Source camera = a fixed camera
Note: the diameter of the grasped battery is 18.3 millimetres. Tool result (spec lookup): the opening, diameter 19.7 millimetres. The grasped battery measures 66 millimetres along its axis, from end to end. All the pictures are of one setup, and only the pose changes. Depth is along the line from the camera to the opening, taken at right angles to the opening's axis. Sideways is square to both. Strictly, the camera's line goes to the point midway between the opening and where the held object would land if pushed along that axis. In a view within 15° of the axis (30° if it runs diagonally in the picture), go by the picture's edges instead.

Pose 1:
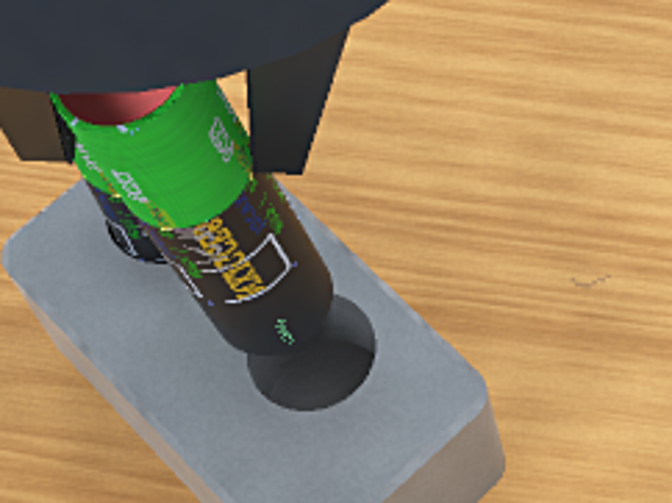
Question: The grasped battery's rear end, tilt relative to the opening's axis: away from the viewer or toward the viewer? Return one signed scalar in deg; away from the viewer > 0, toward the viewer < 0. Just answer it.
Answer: 3.4
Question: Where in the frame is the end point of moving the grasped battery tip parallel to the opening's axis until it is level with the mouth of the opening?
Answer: (288, 334)

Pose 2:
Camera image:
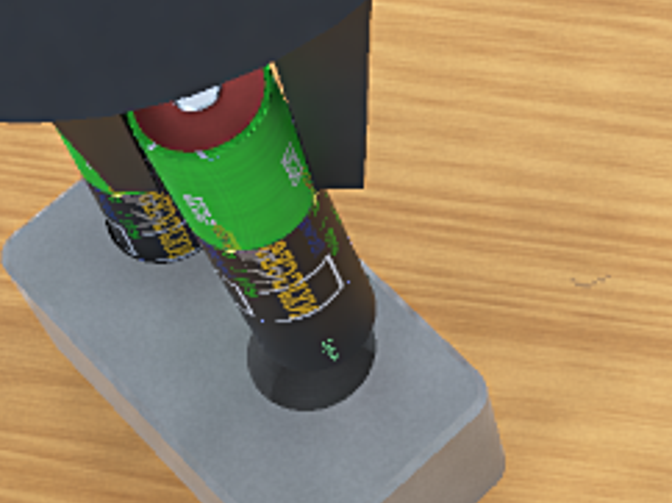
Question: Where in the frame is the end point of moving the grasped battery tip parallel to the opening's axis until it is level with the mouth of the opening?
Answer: (328, 345)

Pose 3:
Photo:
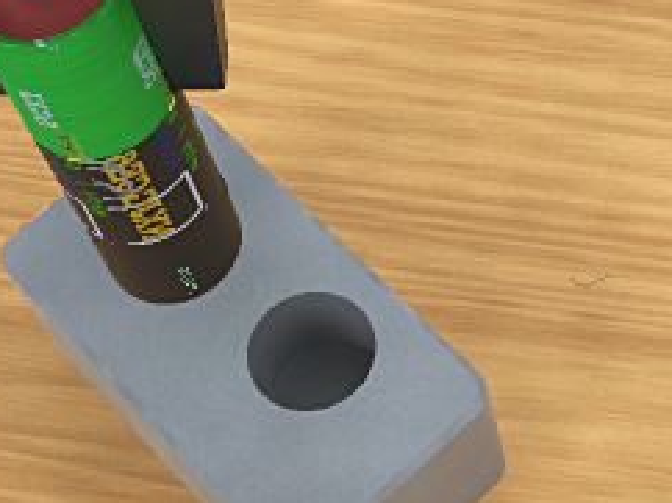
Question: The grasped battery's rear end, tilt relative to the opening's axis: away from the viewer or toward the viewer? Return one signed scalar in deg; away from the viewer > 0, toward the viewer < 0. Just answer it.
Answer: 0.0
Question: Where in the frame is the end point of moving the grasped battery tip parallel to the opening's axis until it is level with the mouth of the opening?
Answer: (239, 372)

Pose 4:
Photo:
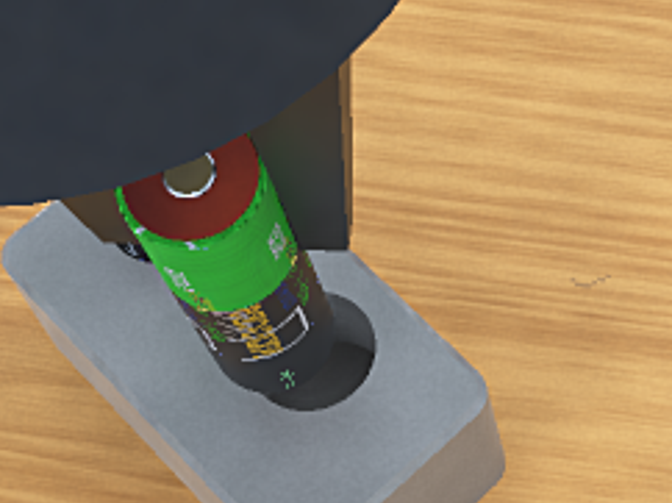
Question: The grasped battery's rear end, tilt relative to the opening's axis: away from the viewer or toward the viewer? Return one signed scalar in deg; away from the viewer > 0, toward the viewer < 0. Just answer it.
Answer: -7.9
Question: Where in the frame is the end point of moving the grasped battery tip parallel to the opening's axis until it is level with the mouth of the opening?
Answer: (287, 364)

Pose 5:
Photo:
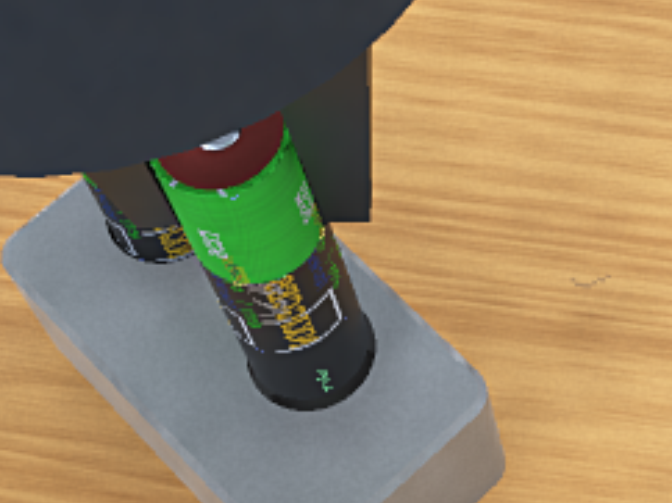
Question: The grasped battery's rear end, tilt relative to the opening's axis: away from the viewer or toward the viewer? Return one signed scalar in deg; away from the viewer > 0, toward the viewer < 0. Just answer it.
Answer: 0.0
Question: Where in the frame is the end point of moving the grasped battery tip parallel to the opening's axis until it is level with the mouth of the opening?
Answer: (311, 350)

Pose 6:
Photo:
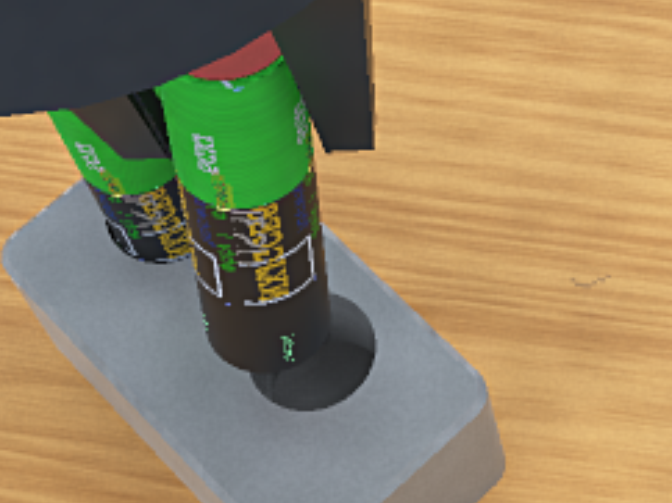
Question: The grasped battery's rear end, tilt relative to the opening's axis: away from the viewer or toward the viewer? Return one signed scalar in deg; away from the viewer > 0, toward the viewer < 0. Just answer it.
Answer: 5.9
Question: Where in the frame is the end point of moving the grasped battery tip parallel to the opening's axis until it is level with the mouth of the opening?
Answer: (284, 356)

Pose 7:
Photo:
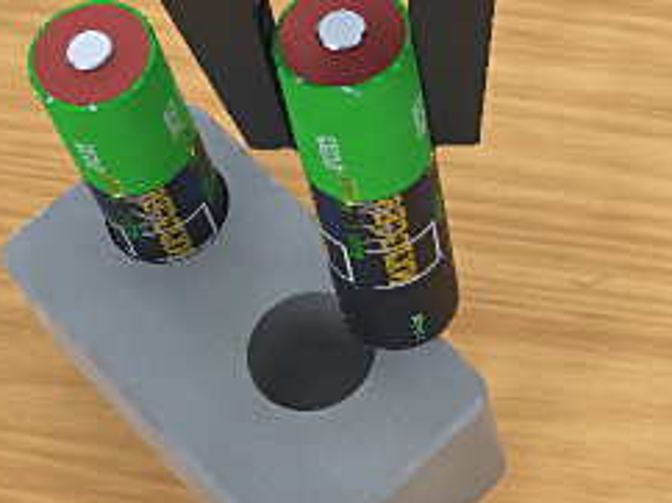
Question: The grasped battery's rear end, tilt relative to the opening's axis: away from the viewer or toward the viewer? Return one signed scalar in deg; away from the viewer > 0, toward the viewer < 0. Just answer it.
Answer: 5.4
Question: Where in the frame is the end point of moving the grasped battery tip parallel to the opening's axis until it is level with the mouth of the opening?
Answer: (400, 302)
